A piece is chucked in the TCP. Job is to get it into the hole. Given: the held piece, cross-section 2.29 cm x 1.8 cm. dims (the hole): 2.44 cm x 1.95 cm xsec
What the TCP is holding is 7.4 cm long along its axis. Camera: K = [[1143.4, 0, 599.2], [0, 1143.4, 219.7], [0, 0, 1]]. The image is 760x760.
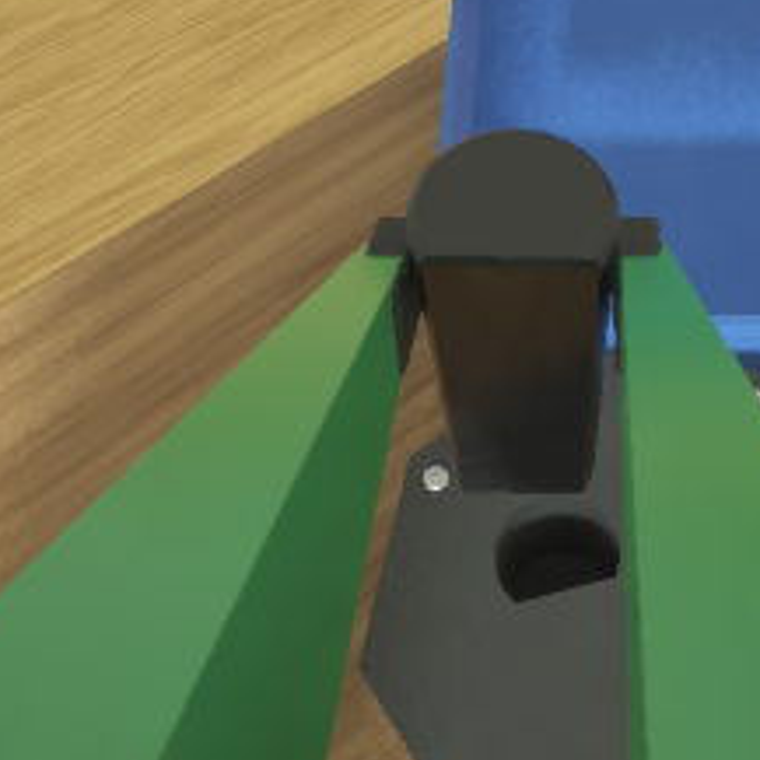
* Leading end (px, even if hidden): (524, 455)
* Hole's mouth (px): (557, 554)
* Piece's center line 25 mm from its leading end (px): (521, 394)
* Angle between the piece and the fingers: 59°
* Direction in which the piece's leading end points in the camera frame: [-0.04, 0.53, 0.85]
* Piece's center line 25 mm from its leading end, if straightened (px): (517, 383)
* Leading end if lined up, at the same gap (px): (551, 456)
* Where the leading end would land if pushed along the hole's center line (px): (534, 552)
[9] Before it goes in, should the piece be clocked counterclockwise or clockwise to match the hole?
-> counterclockwise
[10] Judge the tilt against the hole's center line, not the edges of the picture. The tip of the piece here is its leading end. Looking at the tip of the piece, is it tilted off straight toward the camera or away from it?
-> Away
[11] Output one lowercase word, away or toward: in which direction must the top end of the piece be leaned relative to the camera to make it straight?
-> away
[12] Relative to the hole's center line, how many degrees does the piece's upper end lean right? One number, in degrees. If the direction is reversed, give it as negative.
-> 1
